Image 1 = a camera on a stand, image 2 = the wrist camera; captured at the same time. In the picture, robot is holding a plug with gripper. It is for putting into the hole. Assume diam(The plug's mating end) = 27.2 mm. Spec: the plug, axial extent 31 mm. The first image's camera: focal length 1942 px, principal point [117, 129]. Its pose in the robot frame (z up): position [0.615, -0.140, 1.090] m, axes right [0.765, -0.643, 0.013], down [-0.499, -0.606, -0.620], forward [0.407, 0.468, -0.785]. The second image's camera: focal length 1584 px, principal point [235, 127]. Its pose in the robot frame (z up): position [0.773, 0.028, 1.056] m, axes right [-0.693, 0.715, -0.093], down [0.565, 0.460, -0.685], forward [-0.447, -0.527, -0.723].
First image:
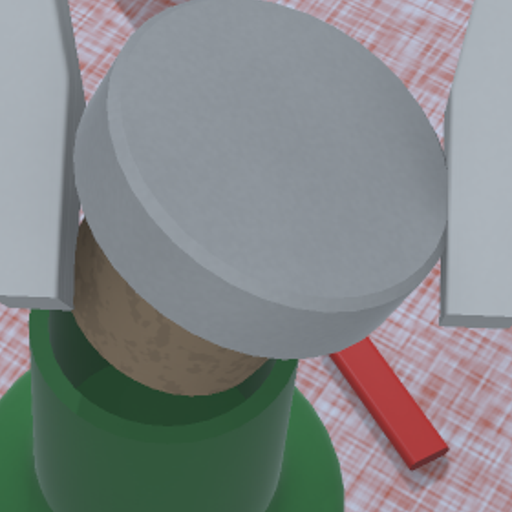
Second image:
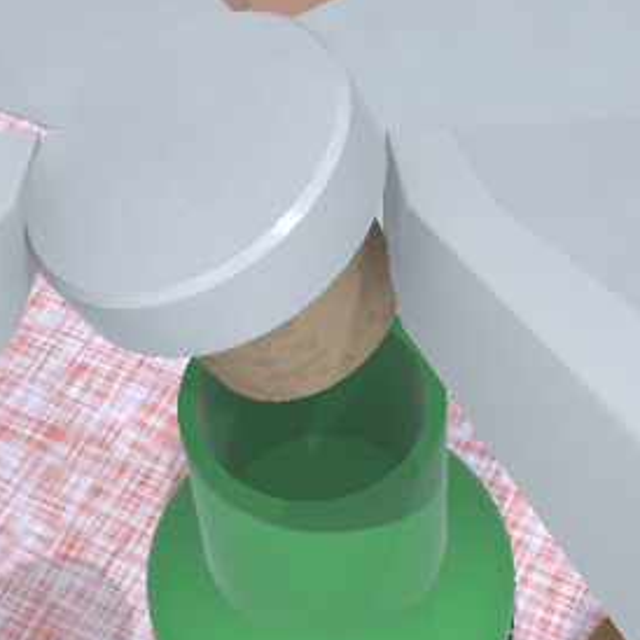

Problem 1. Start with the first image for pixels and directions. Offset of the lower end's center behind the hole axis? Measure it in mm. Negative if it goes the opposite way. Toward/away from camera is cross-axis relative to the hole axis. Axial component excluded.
-4.4
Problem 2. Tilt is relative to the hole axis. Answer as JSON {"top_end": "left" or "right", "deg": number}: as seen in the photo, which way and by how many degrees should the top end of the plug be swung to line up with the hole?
{"top_end": "left", "deg": 21}
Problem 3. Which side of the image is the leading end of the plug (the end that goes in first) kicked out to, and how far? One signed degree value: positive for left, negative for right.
21°
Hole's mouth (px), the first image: [165, 323]
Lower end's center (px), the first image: [170, 295]
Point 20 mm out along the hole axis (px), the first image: [171, 225]
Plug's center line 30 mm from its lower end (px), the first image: [285, 145]
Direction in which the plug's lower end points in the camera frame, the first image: [-0.36, 0.56, 0.74]
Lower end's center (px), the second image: [298, 304]
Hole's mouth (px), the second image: [311, 398]
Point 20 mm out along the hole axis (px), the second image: [300, 296]
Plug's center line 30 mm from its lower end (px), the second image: [179, 149]
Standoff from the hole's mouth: 12.8 mm
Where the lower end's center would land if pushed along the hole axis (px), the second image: [305, 368]
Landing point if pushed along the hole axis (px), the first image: [166, 355]
